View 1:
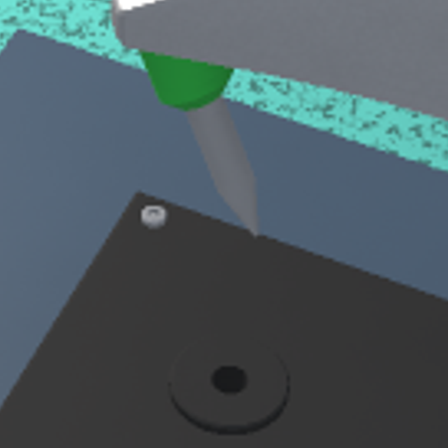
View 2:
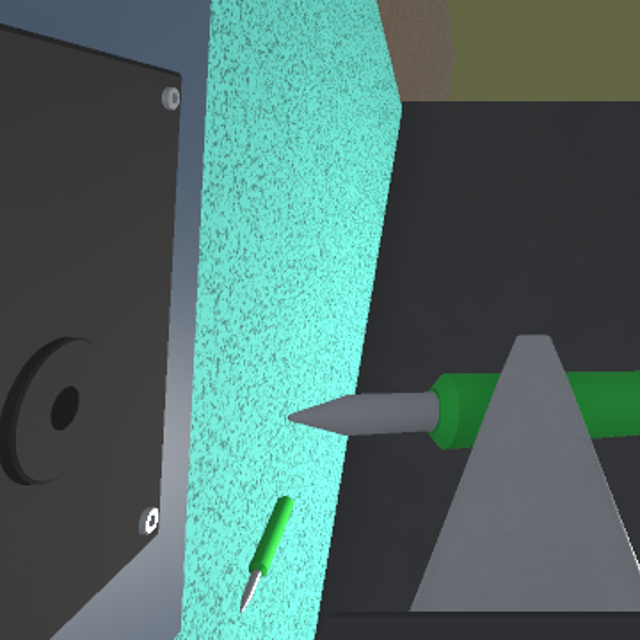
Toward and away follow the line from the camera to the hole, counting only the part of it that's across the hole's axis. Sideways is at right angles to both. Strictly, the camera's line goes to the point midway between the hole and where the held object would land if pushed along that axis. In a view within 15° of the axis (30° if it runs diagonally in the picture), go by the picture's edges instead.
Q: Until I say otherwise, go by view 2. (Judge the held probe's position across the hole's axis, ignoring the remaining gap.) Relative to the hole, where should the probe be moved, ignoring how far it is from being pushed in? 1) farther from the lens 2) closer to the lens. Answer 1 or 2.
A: 1
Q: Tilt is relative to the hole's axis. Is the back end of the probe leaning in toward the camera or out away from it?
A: away
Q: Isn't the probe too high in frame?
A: No
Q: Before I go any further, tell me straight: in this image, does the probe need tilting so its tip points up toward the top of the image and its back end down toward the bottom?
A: Yes
